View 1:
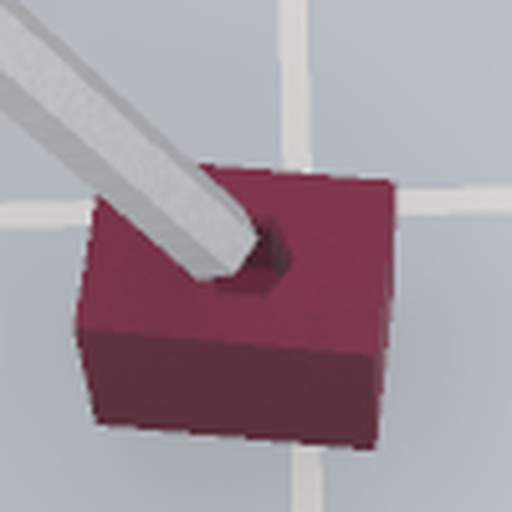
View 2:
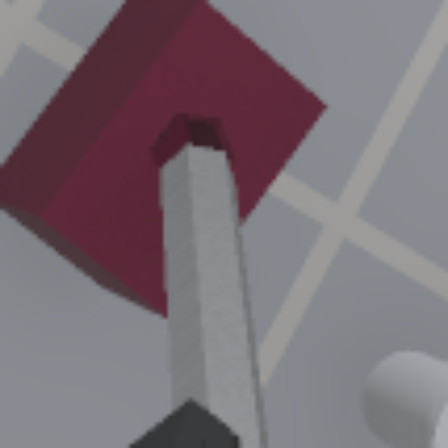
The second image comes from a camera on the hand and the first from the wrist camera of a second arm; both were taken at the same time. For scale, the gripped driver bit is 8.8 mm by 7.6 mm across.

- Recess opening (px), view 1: (243, 256)
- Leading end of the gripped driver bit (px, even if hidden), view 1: (224, 246)
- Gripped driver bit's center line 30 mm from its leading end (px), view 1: (59, 100)
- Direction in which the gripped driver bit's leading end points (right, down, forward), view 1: [0.48, 0.44, 0.76]
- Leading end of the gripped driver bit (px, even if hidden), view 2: (197, 175)
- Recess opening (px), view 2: (192, 156)
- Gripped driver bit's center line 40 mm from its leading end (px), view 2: (215, 374)
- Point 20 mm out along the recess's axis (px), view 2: (263, 173)
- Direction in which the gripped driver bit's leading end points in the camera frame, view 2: [-0.02, -0.42, 0.91]
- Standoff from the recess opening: 3.0 mm
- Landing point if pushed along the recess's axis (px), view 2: (187, 172)
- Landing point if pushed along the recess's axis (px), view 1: (225, 260)

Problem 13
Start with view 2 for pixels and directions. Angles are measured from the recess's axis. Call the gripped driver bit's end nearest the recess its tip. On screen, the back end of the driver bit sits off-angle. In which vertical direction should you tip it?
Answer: Up

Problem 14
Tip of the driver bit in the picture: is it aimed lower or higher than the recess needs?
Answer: higher

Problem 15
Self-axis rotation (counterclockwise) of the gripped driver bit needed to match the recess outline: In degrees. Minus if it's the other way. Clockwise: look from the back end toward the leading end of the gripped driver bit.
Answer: 1

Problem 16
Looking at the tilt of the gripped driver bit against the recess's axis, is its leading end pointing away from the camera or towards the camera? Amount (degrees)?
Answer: Away, 13 degrees

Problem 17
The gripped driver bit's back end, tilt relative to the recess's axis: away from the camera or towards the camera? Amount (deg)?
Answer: Towards, 13 degrees

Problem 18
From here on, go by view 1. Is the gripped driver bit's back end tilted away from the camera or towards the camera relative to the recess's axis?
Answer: Away

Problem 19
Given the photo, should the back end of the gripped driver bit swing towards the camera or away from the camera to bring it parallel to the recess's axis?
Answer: Towards
